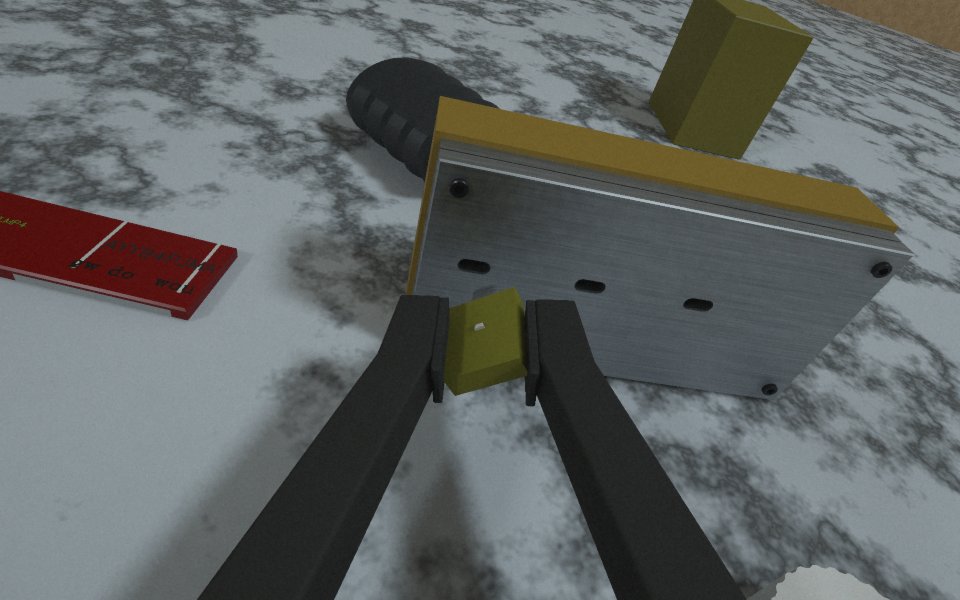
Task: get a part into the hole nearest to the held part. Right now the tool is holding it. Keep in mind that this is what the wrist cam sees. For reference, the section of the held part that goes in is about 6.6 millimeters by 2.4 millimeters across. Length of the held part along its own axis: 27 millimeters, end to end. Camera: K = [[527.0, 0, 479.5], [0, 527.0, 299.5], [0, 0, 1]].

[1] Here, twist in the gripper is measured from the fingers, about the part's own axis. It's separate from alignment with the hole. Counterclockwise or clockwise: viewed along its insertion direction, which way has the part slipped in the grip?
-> It has slipped counterclockwise in the grip.

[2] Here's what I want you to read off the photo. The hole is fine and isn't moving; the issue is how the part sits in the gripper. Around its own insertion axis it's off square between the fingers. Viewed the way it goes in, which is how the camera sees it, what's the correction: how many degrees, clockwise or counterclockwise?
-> 25 degrees clockwise

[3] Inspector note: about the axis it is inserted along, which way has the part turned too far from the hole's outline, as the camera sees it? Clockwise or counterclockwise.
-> counterclockwise

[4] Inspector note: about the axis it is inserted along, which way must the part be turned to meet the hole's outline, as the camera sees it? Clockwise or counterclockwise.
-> clockwise

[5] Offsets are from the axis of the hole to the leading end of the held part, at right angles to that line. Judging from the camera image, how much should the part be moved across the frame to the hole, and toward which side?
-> 2.7 mm toward the left

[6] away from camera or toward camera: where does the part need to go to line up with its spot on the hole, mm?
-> toward camera, 1.4 mm

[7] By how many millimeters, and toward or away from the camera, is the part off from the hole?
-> 1.4 mm away from the camera.
